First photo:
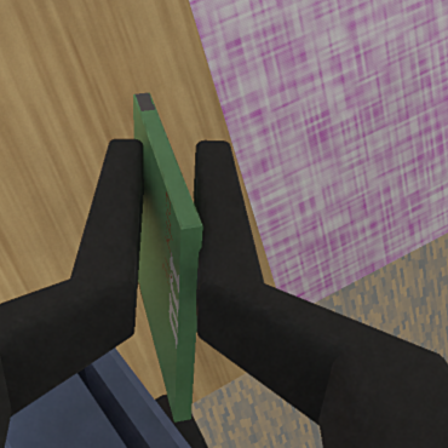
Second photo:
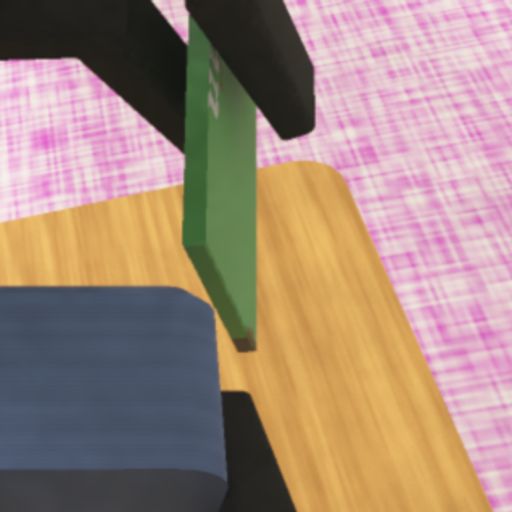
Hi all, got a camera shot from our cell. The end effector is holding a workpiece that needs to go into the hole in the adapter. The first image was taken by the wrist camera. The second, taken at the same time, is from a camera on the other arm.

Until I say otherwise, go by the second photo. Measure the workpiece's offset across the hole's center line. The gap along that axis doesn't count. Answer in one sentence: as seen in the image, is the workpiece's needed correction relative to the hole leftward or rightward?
Its needed correction is leftward.

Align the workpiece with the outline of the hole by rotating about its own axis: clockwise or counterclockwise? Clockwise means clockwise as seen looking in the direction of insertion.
counterclockwise

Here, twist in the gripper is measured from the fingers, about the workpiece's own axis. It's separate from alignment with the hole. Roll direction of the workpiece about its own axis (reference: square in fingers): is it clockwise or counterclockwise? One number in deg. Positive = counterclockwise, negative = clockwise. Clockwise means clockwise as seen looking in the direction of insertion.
14

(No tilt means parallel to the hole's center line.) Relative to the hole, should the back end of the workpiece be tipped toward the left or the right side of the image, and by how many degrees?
Toward the left side, 4 degrees

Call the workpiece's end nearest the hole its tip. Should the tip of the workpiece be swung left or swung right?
It should be swung right.

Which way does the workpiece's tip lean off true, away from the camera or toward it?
Away

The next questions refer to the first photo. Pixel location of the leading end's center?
[161, 342]

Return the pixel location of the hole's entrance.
[110, 407]

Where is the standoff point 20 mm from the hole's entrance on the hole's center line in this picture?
[87, 303]

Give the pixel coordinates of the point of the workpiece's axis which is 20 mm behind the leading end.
[162, 233]

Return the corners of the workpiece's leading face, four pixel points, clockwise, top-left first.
[136, 278], [150, 276], [191, 419], [174, 423]

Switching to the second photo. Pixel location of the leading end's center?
[223, 305]

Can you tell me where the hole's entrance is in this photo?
[133, 369]

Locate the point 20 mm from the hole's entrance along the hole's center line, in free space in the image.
[128, 195]

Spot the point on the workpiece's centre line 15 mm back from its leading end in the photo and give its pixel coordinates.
[225, 171]

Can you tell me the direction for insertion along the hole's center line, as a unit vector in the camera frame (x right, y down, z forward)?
[0.00, 0.90, -0.44]

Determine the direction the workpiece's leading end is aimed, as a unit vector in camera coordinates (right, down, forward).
[-0.07, 0.93, -0.36]

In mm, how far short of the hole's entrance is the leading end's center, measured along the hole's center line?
7 mm

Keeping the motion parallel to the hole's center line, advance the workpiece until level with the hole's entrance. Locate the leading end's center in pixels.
[228, 369]

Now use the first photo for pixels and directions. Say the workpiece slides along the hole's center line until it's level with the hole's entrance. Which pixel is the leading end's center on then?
[165, 375]
